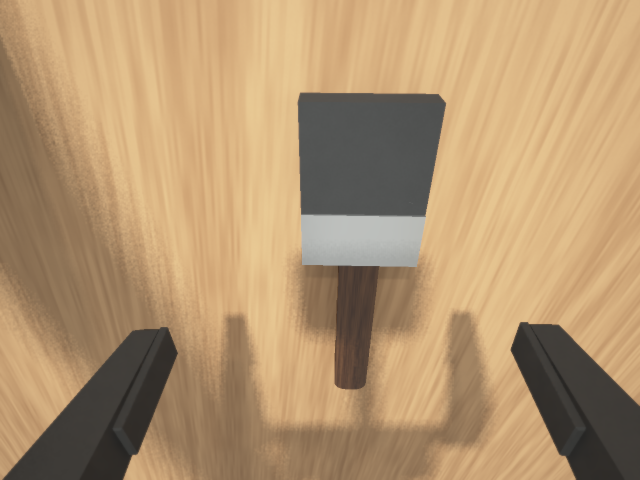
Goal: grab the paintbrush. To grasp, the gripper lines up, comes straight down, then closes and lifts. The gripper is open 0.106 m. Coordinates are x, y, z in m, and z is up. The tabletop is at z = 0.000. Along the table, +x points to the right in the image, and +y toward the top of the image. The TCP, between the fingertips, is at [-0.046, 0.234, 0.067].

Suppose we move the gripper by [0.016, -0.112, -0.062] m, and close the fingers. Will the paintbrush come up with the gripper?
No.
